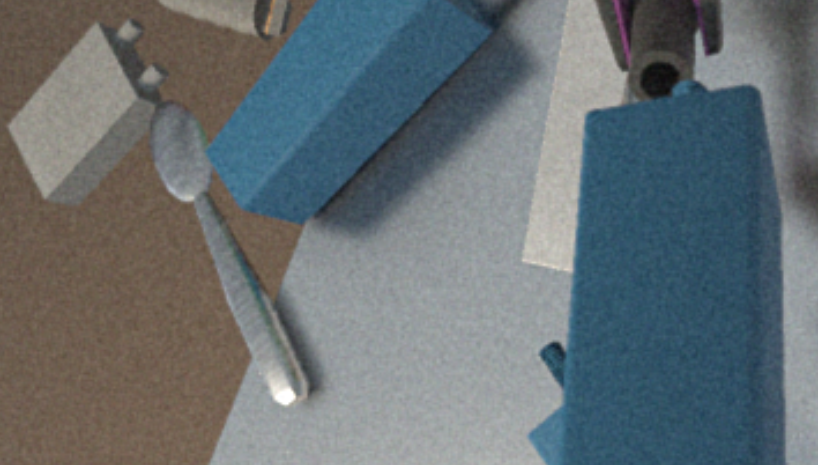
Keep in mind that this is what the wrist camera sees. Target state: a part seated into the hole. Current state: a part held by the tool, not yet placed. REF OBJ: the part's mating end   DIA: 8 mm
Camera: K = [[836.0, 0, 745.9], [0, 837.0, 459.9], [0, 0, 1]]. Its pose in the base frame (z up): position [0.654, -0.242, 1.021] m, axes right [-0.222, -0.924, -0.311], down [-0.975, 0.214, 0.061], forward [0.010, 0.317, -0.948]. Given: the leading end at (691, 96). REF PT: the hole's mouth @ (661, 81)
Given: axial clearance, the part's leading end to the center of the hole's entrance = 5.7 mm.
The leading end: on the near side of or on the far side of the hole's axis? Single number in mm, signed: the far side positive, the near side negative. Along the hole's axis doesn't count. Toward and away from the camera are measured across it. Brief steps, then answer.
Leading end at (691, 96), hole at (661, 81)
Gap along the axis ≈ 5.7 mm
Pushed straight in, it lands at (691, 79)
Its miss has a component of 5.1 px to the near side
Scale that way ≈ 4.41 px/mm
Offset = 5.1 / 4.41 = 1.2 mm
So: -1.2
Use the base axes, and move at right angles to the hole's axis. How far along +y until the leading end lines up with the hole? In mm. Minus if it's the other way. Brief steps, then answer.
Move right ≈ -6.1 mm, along [-0.26, -0.88, -0.40]
Move to the far side ≈ 1.2 mm, along [-0.48, 0.48, -0.74]
y: -6.1 × -0.88 + 1.2 × 0.48 = 5.9 mm
So: 5.9
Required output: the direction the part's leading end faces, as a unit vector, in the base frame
[0.84, 0.00, -0.54]
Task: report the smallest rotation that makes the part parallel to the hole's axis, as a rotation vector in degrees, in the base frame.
[0, 0, 0]
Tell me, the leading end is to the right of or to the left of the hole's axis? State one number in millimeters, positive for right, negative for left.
6.1
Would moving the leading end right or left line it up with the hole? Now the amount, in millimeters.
left, 6.1 mm
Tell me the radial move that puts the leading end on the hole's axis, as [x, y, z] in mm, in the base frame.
[1.1, 5.9, 1.6]
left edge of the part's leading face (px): (672, 94)
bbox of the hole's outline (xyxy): [639, 61, 683, 100]
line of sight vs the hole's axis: 34°
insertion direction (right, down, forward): [-0.02, -0.85, 0.52]
